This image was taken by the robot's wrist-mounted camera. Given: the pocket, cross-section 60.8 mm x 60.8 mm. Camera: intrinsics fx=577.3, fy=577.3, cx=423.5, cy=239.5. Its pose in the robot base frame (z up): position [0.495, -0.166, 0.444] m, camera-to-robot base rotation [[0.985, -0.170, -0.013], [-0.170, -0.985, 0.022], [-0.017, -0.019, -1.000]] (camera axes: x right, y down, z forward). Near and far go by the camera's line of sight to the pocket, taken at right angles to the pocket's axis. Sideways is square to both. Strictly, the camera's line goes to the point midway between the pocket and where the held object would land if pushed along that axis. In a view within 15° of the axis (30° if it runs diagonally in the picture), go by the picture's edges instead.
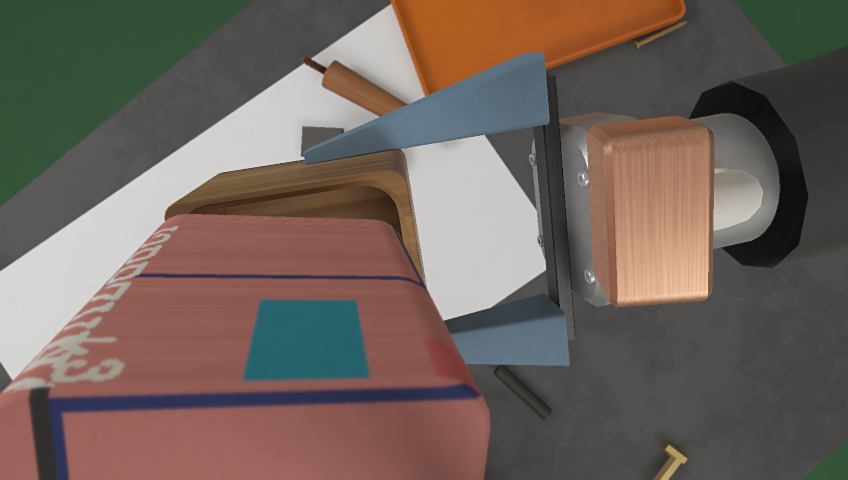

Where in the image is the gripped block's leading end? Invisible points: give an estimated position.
(282, 327)

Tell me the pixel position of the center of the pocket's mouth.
(308, 299)

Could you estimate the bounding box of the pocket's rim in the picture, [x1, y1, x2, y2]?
[177, 182, 425, 402]

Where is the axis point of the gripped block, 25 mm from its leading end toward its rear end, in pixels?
(277, 378)

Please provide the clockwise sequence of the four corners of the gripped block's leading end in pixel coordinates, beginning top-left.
(157, 215), (400, 222), (387, 420), (168, 428)

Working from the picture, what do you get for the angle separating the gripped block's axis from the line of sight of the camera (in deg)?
25

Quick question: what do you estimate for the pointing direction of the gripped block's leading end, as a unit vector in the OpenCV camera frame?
[-0.18, -0.28, 0.94]

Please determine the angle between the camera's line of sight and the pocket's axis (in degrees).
25

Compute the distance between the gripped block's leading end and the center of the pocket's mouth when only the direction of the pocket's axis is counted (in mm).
26

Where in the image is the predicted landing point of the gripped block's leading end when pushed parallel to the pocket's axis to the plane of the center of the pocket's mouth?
(299, 287)

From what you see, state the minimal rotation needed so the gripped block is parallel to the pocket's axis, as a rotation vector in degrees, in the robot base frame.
[0, -8, -3]

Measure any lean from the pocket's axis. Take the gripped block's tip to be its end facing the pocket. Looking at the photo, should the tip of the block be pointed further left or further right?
It should be pointed further right.

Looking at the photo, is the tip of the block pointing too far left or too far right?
It's pointing too far left.

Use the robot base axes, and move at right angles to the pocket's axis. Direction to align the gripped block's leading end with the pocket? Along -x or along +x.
+x

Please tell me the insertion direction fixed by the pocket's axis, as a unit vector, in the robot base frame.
[0.00, 0.33, -0.94]

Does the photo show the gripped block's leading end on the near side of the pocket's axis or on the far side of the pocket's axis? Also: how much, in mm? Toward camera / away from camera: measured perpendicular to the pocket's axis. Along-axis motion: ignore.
3 mm to the near side

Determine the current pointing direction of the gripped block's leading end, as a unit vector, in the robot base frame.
[-0.14, 0.33, -0.93]

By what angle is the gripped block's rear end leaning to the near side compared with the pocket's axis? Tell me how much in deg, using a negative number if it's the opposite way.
4

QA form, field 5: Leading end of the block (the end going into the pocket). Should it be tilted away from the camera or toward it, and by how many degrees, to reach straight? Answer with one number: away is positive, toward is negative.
-4°

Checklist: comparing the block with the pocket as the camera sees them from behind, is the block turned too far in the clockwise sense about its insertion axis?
Yes
